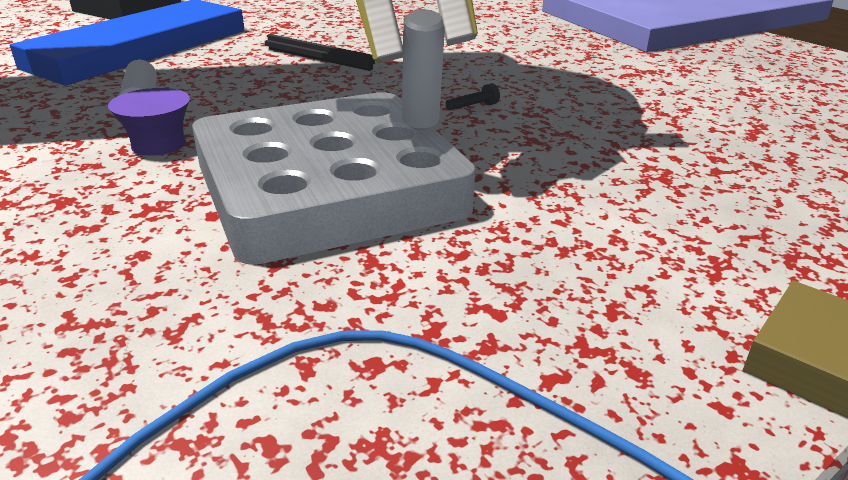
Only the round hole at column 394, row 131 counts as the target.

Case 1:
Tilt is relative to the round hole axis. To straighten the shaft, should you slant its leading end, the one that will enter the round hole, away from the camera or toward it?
toward
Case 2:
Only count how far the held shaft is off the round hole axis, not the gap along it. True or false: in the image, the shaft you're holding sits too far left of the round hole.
False
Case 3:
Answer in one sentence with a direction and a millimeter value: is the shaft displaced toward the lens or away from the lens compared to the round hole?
It is displaced 1.9 mm away from the lens.
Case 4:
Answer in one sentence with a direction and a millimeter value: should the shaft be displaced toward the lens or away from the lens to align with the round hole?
It should be displaced 1.9 mm toward the lens.
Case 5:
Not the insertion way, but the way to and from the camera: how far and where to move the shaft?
1.9 mm closer to the camera
